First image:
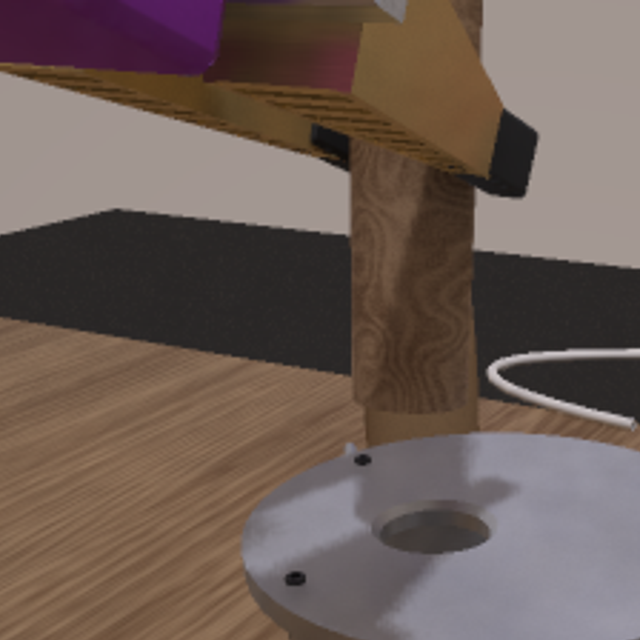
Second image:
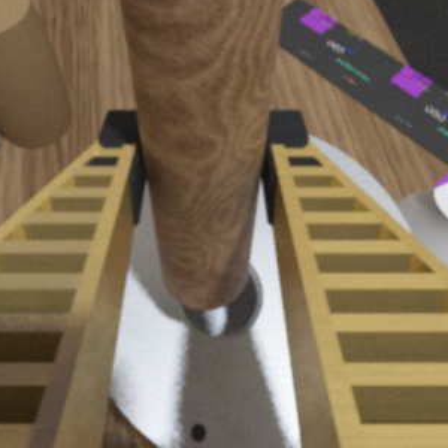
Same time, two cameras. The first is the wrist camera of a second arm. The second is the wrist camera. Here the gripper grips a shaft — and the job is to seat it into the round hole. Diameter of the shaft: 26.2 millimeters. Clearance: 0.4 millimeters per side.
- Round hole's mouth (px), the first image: (435, 525)
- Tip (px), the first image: (410, 399)
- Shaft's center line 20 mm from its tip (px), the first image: (411, 307)
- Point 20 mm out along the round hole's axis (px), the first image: (431, 446)
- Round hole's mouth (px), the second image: (219, 292)
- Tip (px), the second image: (205, 265)
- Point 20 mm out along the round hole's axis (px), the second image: (220, 273)
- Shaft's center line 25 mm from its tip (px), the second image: (204, 223)
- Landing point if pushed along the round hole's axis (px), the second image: (204, 296)
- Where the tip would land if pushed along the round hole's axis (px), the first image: (416, 521)
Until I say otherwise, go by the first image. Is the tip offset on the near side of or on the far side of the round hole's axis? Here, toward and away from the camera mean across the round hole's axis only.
Far side
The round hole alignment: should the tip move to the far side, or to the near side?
Near side
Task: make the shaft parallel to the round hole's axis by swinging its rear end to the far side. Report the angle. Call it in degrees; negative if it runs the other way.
-5
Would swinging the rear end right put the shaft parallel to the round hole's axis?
No
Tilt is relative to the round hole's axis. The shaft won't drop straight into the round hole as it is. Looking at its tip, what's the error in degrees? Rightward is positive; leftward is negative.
-4°
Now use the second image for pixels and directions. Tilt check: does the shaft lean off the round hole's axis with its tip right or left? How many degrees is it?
1° right
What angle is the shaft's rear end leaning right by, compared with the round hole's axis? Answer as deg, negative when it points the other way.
-1
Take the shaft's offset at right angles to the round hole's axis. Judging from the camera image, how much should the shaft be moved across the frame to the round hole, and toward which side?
5 mm toward the right
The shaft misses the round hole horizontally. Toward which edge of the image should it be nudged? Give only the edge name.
right
